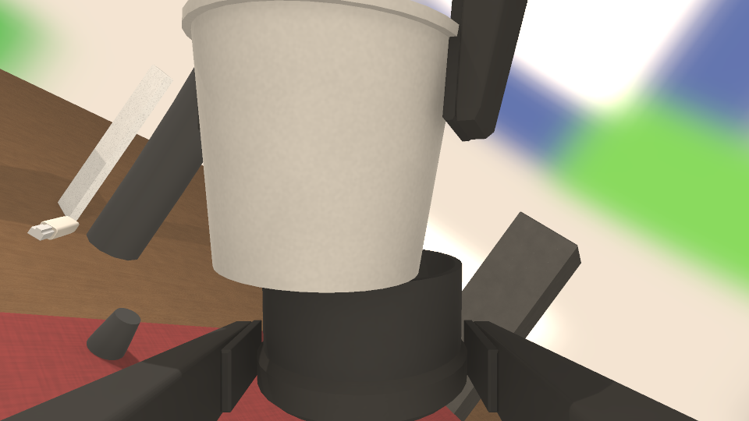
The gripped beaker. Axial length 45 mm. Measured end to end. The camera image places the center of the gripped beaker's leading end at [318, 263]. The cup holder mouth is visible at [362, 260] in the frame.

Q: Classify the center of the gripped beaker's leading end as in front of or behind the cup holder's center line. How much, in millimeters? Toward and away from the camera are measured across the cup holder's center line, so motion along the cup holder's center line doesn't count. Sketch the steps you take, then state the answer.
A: Leading end at [318, 263], cup holder at [362, 260]
Gap along the axis ≈ 2.1 mm
Pushed straight in, it lands at [318, 273]
Its miss has a component of 12.3 px toward the viewer
Scale that way ≈ 0.87 px/mm
Offset = 12.3 / 0.87 = 14.1 mm
Answer: 14.1 mm in front
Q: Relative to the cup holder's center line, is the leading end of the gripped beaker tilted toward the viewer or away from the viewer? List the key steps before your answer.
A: If it were straight, the gripped beaker would be seen about 79° from end-on
It's seen about 77° from end-on
Its tail end leans 79 - 77 = 2° toward the viewer, so its leading end points away from the viewer
Answer: Away
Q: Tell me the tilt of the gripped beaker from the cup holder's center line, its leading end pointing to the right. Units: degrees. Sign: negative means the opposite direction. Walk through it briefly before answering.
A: Leading end at [318, 263]
30 mm back along its center line: [325, 118]
If it were straight, that would be at [317, 119]
The difference has a component of 8.5 px to the right
At about 4.92 px/mm, that's 8.5 / 4.92 = 1.7 mm
Its tail end leans asin(1.7 / 30) = 3° that way, so its leading end points to the left
Answer: -3
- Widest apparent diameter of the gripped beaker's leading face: 205 px
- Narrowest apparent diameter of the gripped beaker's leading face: 47 px
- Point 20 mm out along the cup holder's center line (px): [362, 178]
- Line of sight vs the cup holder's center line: 79 degrees
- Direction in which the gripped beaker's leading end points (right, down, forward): [-0.06, 0.99, 0.10]
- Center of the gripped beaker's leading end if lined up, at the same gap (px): [362, 251]
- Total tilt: 4 degrees
